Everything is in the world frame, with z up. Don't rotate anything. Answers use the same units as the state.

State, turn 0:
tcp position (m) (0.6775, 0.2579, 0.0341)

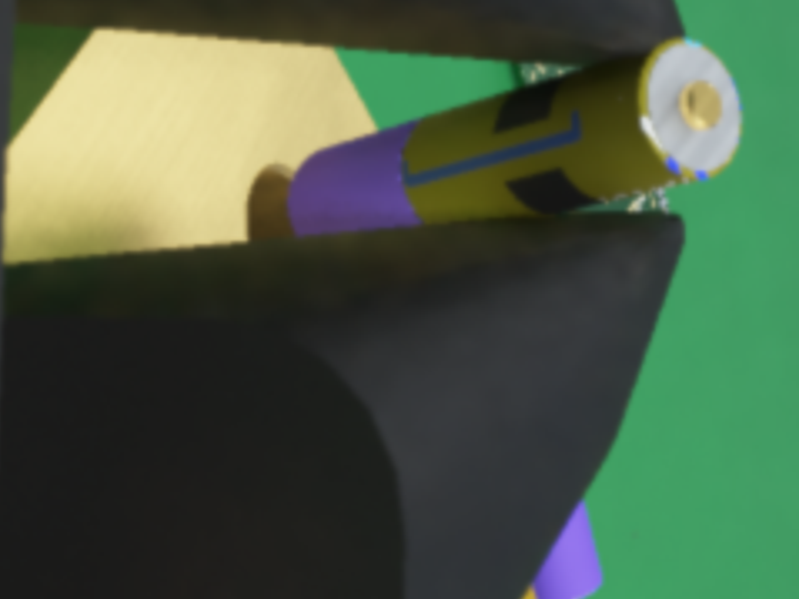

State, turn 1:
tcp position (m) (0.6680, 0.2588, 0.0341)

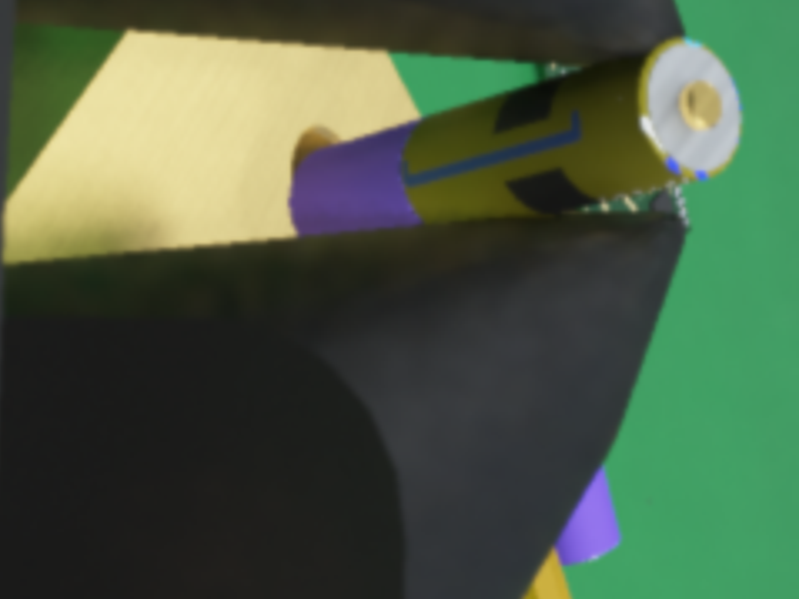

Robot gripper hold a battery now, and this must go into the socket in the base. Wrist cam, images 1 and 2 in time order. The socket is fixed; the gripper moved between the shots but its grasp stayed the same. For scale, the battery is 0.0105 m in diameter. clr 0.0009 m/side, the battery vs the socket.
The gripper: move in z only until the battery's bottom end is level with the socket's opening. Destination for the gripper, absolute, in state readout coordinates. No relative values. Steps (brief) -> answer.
Now at (0.6680, 0.2588, 0.0341)
Move by (0.0000, 0.0000, -0.0099)
x: 0.6680 + 0.0000 = 0.6680
y: 0.2588 + 0.0000 = 0.2588
z: 0.0341 - 0.0099 = 0.0242
Answer: (0.6680, 0.2588, 0.0242)
